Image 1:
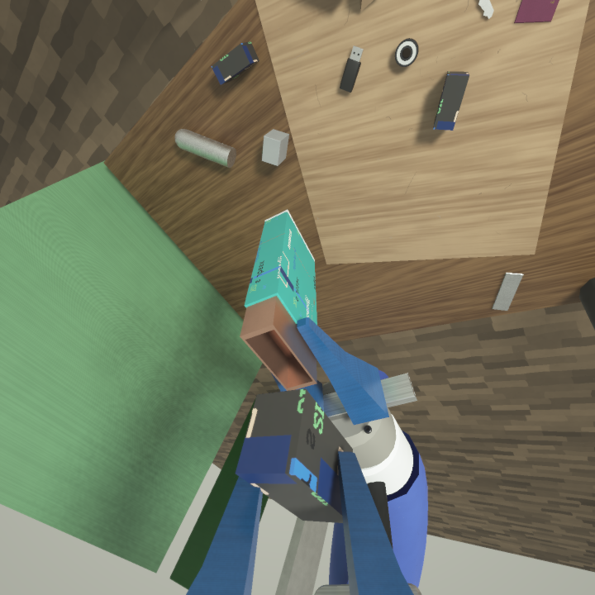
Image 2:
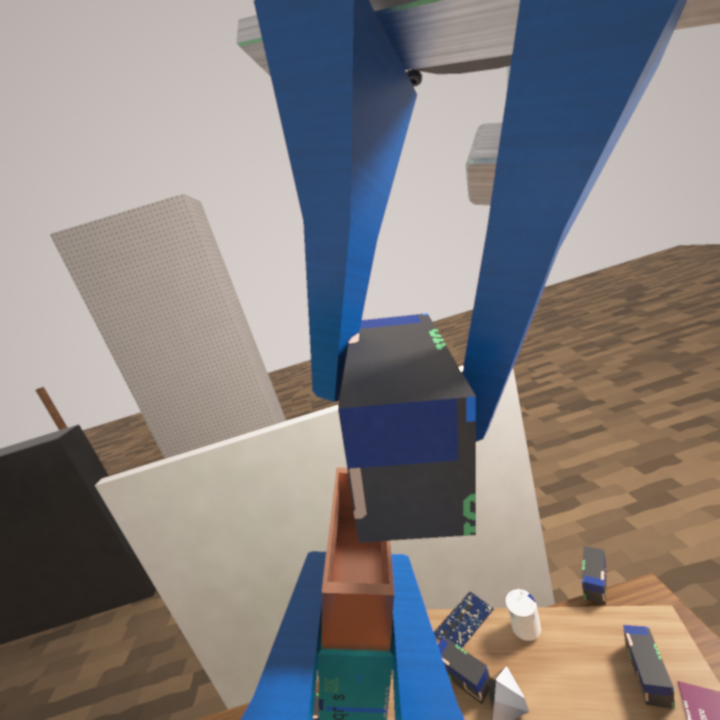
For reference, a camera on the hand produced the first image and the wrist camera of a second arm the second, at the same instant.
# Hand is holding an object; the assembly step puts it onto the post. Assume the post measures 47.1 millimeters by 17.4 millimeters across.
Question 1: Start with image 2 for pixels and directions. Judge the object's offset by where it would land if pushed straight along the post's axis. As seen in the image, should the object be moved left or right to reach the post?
Left
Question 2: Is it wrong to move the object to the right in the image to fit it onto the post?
Yes
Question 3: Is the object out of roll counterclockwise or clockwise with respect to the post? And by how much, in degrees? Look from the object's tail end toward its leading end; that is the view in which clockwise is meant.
clockwise, 1°
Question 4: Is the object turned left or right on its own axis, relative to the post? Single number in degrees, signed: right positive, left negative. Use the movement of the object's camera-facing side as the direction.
-1
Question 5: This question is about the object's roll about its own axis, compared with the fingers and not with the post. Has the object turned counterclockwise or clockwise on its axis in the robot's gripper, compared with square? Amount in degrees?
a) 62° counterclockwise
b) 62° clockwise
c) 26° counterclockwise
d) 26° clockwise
c
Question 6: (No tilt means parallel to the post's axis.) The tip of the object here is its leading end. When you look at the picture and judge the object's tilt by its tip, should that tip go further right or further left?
The tip should go further left.
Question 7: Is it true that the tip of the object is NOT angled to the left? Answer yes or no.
yes
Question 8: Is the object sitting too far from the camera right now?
No
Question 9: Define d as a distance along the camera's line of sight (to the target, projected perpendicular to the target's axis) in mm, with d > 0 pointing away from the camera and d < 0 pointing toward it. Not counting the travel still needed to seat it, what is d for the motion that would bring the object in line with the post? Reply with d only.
8.4
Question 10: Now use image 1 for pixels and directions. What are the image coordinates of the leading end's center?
(308, 423)
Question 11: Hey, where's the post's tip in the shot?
(281, 361)
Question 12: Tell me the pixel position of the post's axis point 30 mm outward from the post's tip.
(276, 418)
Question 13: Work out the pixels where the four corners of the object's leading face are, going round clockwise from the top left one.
(257, 394), (305, 387), (352, 448), (310, 449)
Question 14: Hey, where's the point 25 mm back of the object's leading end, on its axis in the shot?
(300, 490)
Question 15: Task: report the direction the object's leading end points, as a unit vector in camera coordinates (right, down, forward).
[0.15, -0.67, 0.73]
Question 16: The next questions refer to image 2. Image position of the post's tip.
(359, 518)
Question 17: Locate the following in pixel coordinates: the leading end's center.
(404, 455)
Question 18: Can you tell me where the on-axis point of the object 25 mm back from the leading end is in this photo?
(396, 360)
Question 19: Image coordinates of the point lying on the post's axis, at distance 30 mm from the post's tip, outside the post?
(363, 431)
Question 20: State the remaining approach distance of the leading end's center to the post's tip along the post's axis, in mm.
29.6 mm
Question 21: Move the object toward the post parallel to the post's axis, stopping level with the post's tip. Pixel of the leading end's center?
(396, 545)
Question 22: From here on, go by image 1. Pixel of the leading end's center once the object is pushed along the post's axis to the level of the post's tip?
(308, 366)
